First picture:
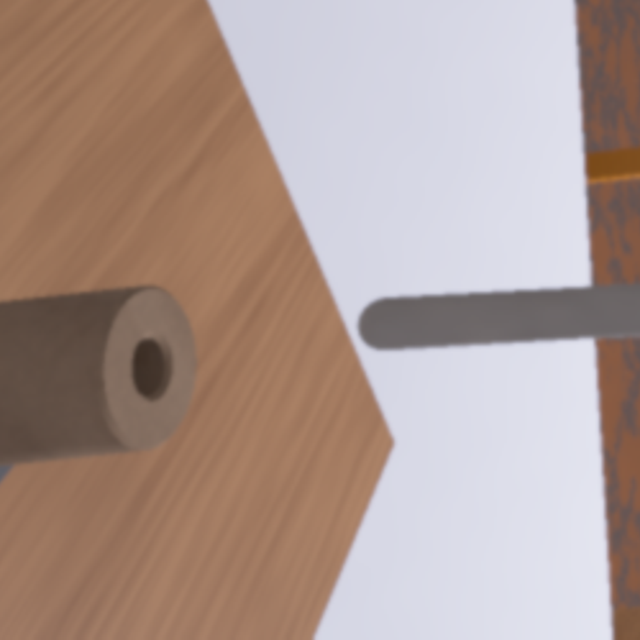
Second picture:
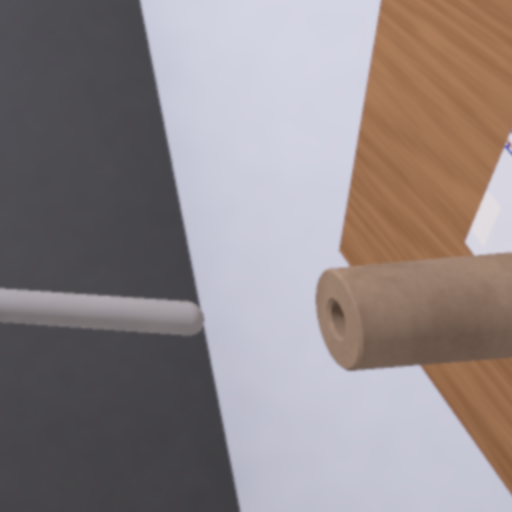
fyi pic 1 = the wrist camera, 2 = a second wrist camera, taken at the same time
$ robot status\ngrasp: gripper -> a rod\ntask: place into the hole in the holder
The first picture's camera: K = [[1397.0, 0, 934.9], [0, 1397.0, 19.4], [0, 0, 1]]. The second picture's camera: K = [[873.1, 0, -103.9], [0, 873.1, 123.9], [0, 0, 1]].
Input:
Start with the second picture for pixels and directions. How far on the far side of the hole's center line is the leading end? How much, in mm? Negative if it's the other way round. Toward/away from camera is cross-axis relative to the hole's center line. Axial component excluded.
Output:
1.8
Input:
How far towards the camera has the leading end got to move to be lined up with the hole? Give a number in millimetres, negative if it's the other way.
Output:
1.8
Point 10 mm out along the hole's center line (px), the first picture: (259, 354)
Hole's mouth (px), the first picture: (152, 366)
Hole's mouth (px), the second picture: (336, 319)
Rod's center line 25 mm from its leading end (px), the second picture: (36, 307)
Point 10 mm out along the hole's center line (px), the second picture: (266, 325)
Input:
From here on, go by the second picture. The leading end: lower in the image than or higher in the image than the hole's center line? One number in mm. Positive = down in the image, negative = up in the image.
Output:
-1.7
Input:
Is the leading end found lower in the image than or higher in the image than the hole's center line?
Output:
Higher
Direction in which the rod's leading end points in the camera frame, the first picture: [-0.99, 0.04, -0.10]
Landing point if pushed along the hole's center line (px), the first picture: (164, 347)
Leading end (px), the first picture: (358, 325)
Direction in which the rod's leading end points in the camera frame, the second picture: [1.00, 0.06, -0.06]
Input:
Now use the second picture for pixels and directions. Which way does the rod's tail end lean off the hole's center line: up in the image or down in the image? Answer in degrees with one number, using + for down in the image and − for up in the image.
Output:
-9
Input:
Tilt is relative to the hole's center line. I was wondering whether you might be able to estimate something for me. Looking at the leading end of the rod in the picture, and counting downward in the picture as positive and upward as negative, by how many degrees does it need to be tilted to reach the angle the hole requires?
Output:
-9°
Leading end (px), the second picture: (203, 319)
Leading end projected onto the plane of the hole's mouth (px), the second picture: (328, 308)
